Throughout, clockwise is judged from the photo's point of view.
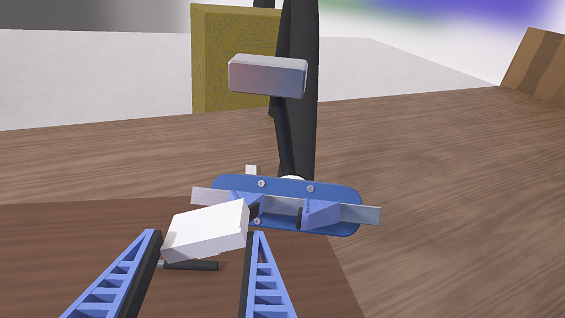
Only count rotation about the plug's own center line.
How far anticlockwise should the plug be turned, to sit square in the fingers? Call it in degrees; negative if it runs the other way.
-19
